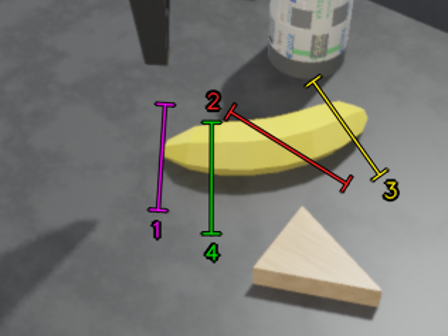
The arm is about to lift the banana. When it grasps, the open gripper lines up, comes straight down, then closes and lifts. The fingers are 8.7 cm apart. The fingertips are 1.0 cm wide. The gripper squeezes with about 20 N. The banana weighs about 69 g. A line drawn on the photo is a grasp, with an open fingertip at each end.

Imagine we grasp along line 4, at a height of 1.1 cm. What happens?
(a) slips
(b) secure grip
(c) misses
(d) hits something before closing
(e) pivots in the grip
b
